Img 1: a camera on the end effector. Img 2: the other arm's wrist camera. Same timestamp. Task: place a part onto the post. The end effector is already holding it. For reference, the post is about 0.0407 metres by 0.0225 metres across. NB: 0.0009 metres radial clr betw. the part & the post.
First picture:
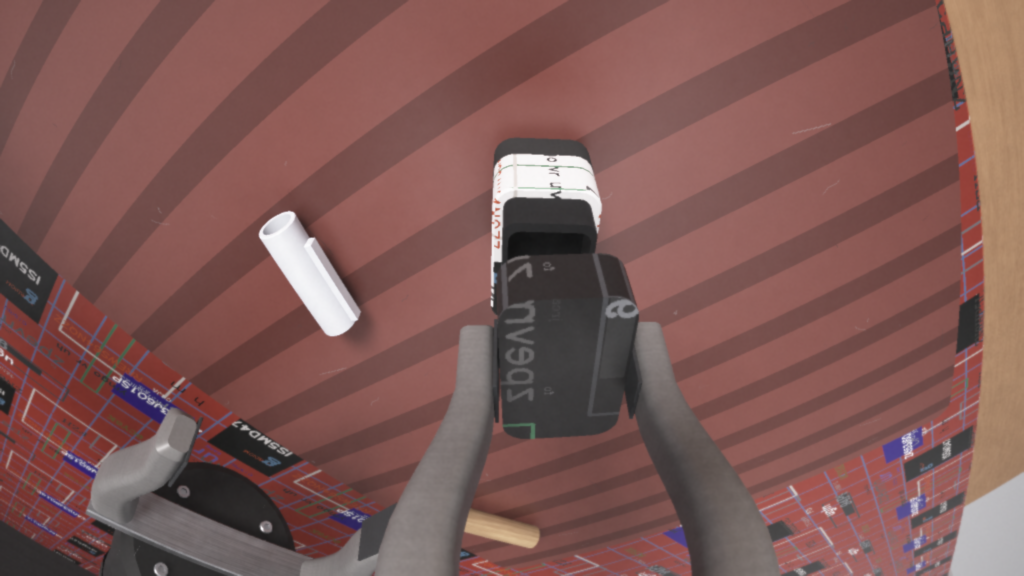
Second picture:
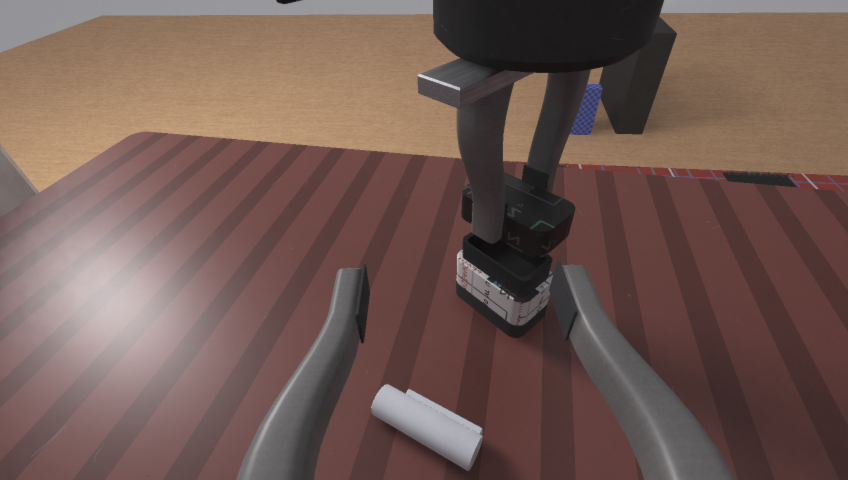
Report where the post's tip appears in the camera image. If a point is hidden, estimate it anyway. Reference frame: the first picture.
(545, 289)
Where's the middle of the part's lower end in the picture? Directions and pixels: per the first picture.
(558, 332)
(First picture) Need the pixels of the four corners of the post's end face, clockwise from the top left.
(502, 222), (599, 225), (579, 344), (499, 343)
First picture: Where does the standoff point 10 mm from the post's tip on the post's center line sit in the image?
(547, 317)
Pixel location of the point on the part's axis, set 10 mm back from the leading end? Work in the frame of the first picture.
(562, 364)
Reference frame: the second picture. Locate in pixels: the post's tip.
(506, 248)
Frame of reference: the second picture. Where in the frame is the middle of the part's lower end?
(513, 223)
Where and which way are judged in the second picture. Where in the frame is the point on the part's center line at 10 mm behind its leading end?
(515, 205)
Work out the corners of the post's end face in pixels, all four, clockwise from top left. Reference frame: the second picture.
(459, 239), (490, 219), (555, 258), (525, 283)
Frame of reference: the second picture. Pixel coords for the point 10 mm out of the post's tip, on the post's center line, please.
(508, 233)
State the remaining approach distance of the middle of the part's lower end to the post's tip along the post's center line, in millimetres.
15 mm
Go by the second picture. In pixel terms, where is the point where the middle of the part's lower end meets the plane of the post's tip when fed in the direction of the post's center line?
(509, 246)
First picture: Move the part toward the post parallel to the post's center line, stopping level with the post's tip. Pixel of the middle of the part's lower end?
(554, 290)
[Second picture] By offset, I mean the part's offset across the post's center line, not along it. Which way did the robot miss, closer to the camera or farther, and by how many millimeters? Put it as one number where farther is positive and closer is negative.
+2 mm
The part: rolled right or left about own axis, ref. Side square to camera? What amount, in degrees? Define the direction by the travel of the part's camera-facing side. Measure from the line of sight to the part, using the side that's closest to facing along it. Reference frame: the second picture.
Left, 31 degrees
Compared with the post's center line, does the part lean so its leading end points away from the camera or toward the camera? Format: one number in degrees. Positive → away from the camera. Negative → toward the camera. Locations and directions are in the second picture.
-2
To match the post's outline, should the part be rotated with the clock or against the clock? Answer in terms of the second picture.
with
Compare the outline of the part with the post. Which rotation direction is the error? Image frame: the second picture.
Counterclockwise
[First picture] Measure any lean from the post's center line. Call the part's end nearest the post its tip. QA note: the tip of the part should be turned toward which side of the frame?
Right
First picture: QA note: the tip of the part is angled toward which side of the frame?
Left
